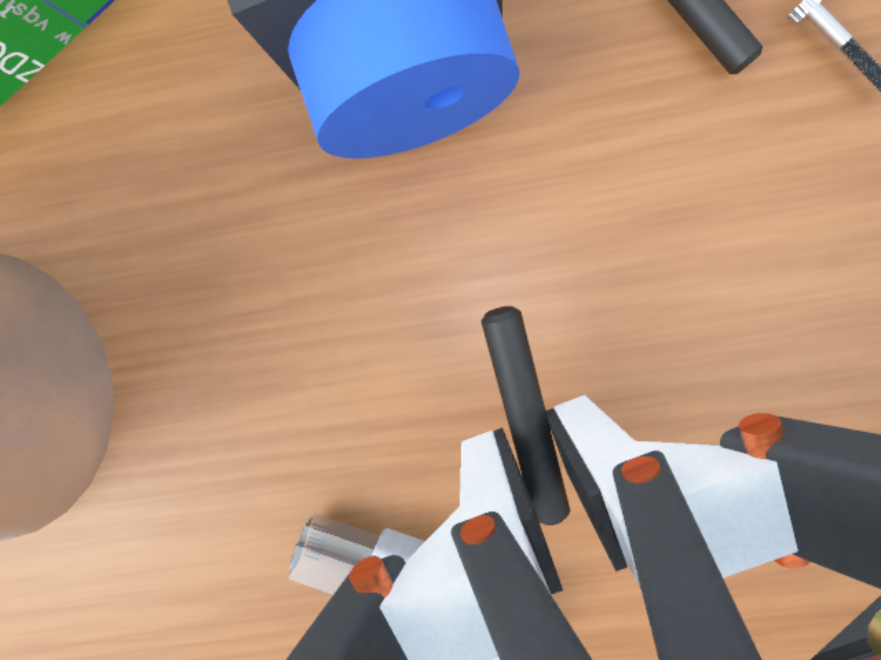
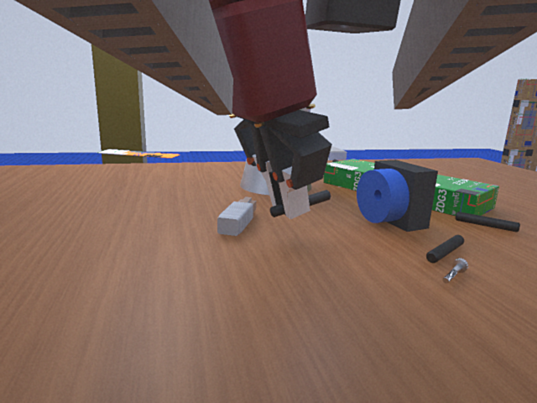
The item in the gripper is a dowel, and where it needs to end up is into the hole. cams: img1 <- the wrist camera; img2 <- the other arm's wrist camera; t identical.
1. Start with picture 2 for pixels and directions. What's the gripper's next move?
Tilt the dowel's rear end 11° toward the top of the picture and 8° to the near side, pivoting on its tip. Move the dowel 3.4 mm toward the bottom of the picture and 1.6 mm to the near side. Then push it straight in.
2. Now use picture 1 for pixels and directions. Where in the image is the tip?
[499, 310]
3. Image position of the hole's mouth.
[445, 98]
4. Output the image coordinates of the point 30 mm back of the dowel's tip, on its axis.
[541, 471]
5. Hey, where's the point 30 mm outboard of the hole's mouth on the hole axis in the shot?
[502, 269]
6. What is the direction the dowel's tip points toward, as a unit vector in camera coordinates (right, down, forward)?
[-0.27, -0.93, -0.24]
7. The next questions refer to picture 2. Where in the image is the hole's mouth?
[377, 195]
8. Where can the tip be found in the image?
[328, 194]
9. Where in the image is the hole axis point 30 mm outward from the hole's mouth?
[339, 198]
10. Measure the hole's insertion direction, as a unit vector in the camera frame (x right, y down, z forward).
[0.92, -0.09, 0.39]
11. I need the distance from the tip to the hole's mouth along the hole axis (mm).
36.3 mm
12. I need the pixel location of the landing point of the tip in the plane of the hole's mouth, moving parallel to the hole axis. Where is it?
[375, 190]
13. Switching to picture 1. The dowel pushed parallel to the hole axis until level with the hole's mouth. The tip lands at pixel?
[428, 97]
